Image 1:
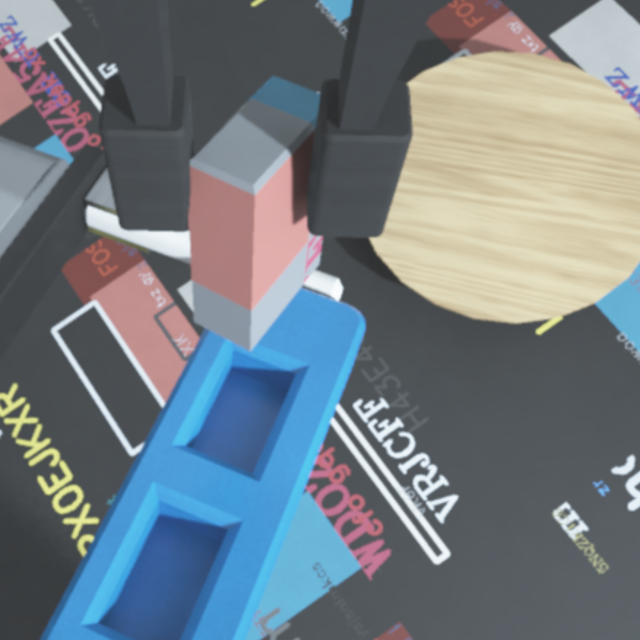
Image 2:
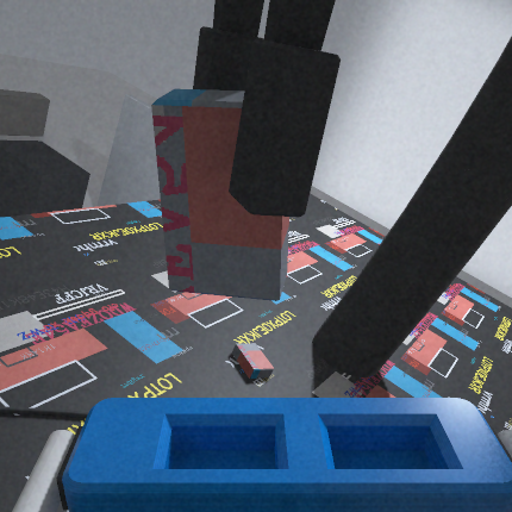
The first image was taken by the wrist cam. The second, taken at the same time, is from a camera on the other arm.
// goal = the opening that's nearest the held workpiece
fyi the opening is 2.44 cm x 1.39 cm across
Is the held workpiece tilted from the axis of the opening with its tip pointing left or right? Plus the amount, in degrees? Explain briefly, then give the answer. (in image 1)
Tip at (257, 295)
30 mm back along its center line: (263, 152)
If it were straight, that would be at (280, 158)
The difference has a component of 17.2 px left
At about 7.67 px/mm, that's 17.2 / 7.67 = 2.2 mm
Its back end leans asin(2.2 / 30) = 4° that way, so its tip points right
Answer: Right, 4°

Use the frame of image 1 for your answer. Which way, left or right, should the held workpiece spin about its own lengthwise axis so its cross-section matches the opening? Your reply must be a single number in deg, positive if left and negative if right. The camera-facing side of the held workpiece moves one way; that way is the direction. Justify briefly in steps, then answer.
Across its tip, its midline runs from (234, 283) to (281, 307)
Matched to the opening, that would run from (232, 287) to (284, 303)
So it's rolled about 11° left
Answer: -11

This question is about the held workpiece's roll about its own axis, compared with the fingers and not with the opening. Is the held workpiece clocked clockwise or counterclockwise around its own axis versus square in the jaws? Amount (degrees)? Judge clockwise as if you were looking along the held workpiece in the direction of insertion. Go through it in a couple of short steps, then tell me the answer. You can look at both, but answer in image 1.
Across its tip, its midline runs from (234, 283) to (281, 307)
Square in the fingers, that would run from (230, 294) to (285, 296)
So it's rolled about 31° clockwise
Answer: Clockwise, 31°

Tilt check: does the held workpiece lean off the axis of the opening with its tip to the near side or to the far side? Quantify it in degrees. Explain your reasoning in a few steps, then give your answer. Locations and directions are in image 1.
If it were straight, the held workpiece would be seen about 37° from end-on
It's seen about 39° from end-on
Its back end leans 39 - 37 = 2° to the far side, so its tip points to the near side
Answer: Near side, 2°

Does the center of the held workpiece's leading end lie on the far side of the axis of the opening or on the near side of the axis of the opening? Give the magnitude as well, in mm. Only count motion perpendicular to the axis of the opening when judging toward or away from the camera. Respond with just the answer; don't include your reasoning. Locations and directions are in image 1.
Near side, 2.1 mm

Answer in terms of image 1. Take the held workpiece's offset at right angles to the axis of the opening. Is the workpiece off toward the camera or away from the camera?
toward the camera
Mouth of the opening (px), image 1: (243, 403)
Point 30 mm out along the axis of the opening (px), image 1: (257, 315)
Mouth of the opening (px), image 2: (222, 439)
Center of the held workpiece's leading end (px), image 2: (229, 284)
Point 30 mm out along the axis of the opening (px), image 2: (219, 322)
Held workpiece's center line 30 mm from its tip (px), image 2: (225, 122)
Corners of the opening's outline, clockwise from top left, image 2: (171, 419), (275, 419), (278, 461), (163, 461)
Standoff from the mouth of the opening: 38.3 mm
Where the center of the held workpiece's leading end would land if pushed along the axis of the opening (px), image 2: (232, 439)
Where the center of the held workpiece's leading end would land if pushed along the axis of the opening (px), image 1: (239, 412)
